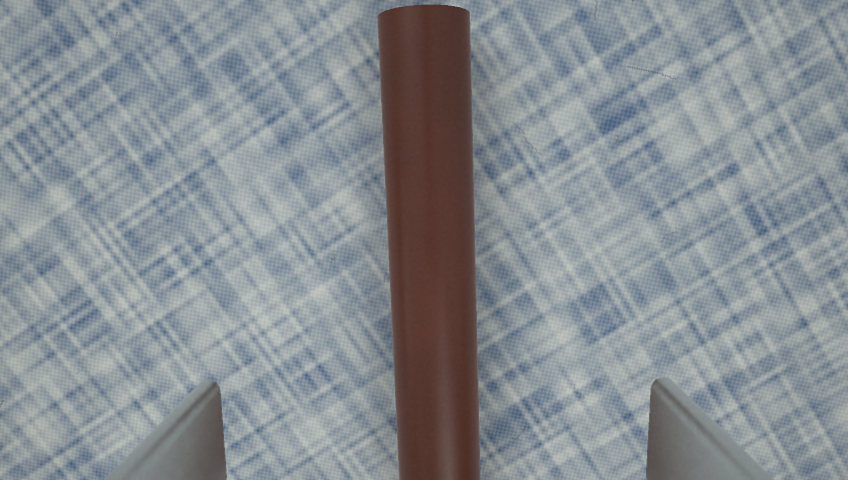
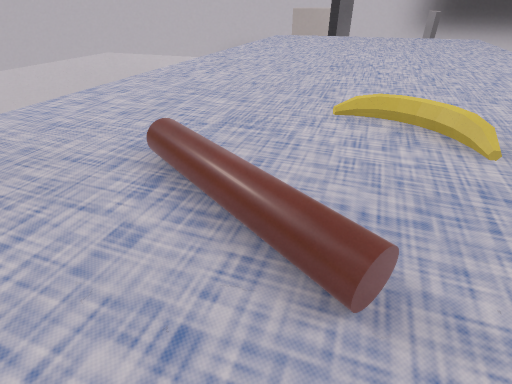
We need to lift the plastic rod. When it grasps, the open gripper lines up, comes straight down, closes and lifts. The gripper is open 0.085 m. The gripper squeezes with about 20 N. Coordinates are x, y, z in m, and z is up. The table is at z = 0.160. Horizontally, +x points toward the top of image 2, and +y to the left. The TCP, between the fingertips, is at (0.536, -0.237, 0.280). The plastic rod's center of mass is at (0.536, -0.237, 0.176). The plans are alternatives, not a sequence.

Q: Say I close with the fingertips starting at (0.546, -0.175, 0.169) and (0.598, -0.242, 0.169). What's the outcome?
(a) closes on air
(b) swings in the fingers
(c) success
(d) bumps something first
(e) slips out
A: c

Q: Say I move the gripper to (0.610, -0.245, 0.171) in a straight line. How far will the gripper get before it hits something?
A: About 0.107 m

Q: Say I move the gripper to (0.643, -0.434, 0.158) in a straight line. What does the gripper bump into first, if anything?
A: The banana

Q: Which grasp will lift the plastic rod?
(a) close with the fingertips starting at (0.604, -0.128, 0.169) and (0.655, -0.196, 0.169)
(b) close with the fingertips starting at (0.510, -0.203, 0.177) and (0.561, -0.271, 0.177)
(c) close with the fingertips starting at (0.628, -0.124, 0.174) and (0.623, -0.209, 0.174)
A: (b)

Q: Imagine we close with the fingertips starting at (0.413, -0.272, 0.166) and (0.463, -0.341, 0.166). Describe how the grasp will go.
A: The fingers miss it, and close on air.

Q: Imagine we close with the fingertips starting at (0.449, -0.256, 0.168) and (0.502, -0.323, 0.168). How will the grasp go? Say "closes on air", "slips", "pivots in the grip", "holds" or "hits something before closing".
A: holds

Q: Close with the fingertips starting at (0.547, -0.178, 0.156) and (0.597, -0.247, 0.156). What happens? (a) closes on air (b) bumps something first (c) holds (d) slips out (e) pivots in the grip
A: b
